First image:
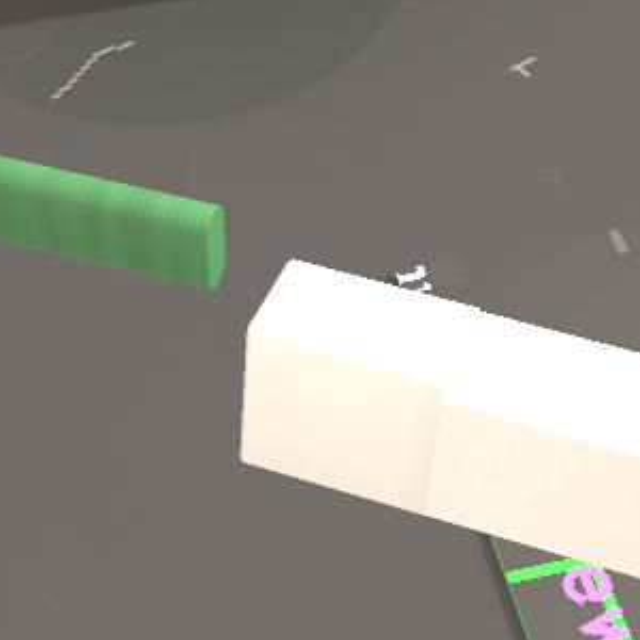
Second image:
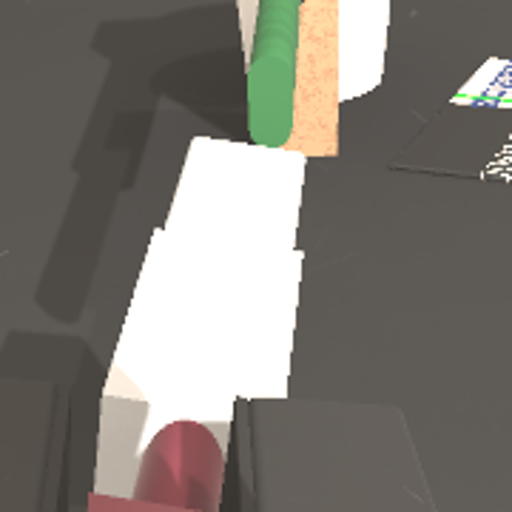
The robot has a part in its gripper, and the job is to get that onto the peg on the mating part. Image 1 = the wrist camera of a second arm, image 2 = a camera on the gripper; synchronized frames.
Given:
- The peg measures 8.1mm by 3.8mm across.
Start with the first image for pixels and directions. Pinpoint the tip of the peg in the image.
[216, 248]
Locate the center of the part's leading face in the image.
[264, 359]
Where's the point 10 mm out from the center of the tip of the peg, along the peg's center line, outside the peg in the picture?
[338, 276]
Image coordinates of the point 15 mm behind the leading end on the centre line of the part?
[444, 410]
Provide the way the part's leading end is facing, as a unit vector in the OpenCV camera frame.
[-0.94, -0.24, 0.25]
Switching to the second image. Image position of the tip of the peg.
[270, 103]
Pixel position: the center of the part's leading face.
[237, 220]
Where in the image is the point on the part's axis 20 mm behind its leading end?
[212, 334]
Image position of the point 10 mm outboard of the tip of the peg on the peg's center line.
[265, 148]
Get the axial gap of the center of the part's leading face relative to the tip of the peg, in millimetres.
4.8
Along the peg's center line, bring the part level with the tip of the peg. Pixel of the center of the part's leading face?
[240, 198]
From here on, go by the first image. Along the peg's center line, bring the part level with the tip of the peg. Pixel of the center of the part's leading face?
[208, 346]
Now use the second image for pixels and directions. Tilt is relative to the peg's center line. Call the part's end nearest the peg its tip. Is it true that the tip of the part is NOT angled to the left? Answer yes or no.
yes
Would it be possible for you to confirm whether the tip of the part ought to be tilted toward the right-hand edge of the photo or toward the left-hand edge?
It ought to be tilted toward the left-hand edge.
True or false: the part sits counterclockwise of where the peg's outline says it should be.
False.
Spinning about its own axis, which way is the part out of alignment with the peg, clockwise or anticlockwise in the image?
It's out clockwise.
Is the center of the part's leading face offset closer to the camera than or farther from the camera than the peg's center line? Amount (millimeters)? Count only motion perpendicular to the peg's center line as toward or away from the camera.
8.9 mm farther
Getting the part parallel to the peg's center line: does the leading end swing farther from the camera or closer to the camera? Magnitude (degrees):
0.5° farther
